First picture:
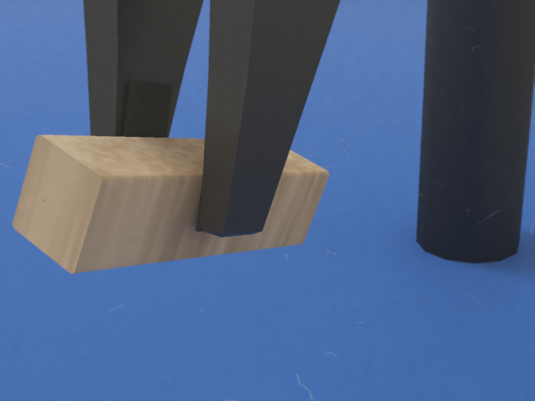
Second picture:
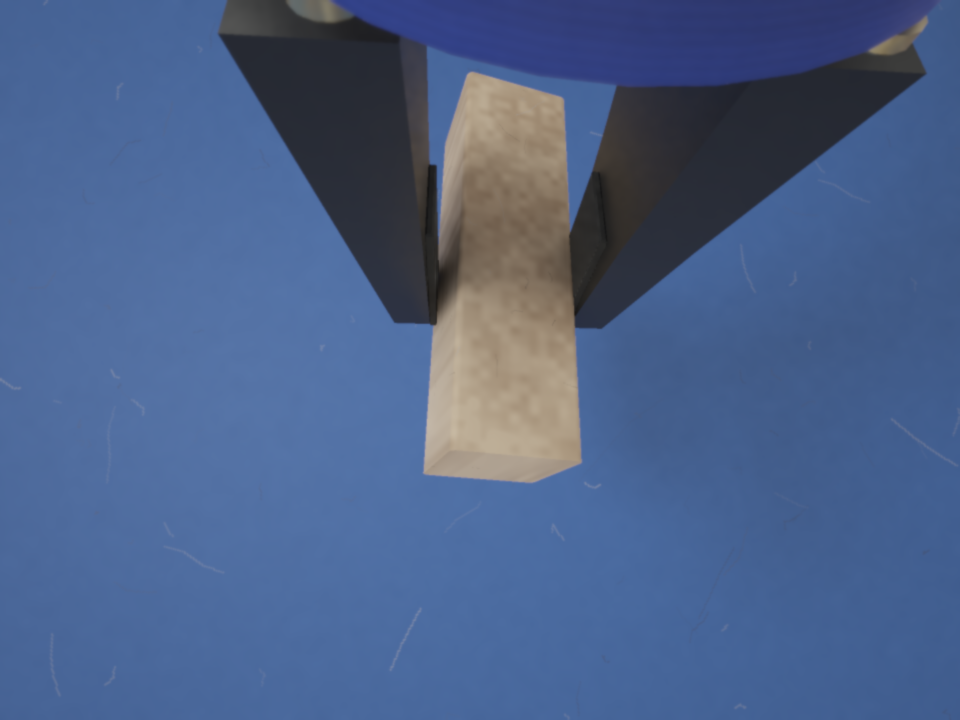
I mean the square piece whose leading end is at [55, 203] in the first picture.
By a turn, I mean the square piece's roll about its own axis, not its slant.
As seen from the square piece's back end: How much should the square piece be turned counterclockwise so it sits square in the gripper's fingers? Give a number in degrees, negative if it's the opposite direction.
-13
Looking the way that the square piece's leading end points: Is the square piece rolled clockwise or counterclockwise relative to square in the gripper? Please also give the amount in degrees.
13° counterclockwise
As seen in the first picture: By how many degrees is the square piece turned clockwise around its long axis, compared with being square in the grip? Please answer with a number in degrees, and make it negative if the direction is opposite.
13
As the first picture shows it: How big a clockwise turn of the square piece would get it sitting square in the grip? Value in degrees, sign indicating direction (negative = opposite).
-13
